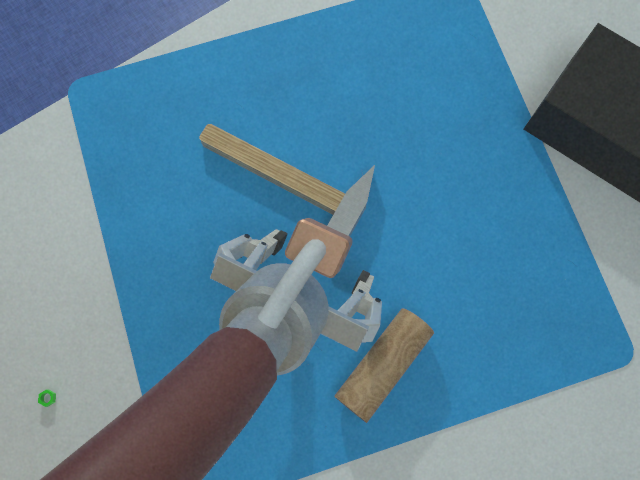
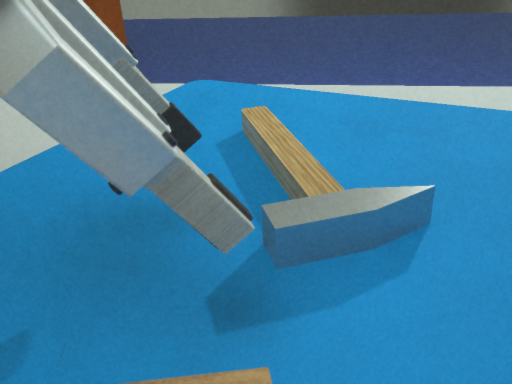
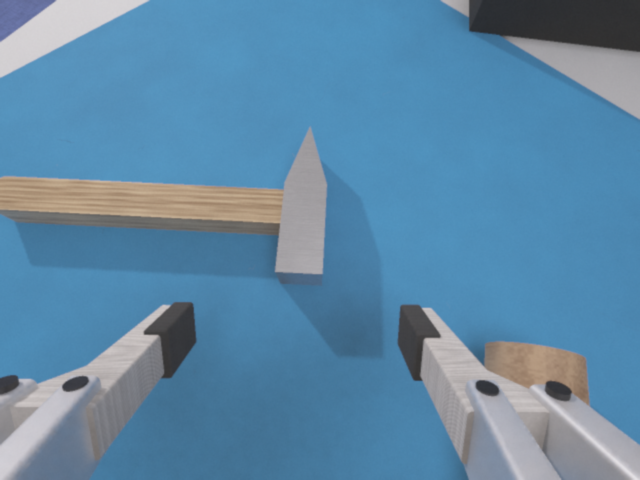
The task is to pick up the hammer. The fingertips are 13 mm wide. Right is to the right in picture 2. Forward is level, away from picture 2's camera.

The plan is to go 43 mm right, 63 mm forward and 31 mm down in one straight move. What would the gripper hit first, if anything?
The hammer
